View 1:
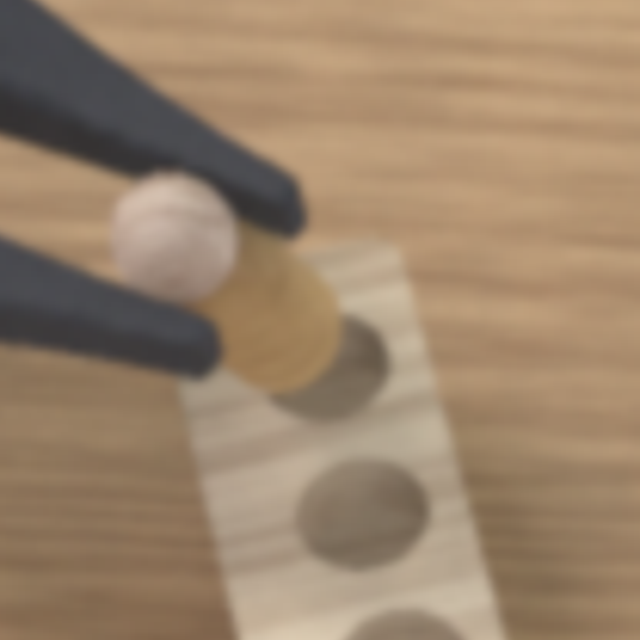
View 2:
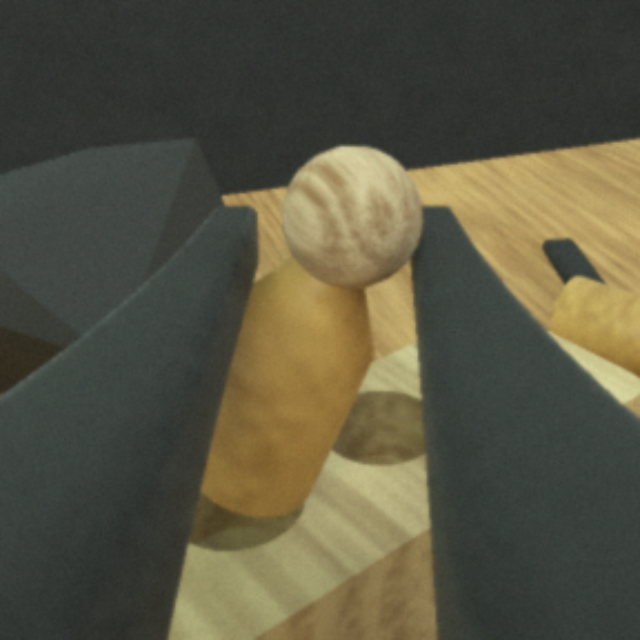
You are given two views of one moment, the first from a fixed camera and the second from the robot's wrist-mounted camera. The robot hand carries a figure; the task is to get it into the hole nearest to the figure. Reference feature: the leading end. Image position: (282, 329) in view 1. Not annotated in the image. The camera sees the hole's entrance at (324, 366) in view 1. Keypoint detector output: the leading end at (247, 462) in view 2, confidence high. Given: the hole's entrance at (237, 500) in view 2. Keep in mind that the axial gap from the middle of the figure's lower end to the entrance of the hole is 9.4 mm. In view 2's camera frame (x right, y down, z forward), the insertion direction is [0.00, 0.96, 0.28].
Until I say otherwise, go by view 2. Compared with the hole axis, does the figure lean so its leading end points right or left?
Left

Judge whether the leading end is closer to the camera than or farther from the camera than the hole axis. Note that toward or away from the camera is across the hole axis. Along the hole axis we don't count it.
Closer

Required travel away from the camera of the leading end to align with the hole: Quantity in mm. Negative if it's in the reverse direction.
4

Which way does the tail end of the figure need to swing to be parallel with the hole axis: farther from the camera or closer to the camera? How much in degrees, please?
Farther, 8 deg

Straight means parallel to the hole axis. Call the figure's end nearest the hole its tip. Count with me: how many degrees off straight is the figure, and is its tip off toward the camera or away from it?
8 degrees, away from the camera.
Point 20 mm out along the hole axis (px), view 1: (303, 280)
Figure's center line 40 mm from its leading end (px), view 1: (169, 236)
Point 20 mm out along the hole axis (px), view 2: (230, 374)
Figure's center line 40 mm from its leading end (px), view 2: (355, 209)
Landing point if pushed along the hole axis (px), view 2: (249, 521)
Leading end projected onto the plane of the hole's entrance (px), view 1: (292, 368)
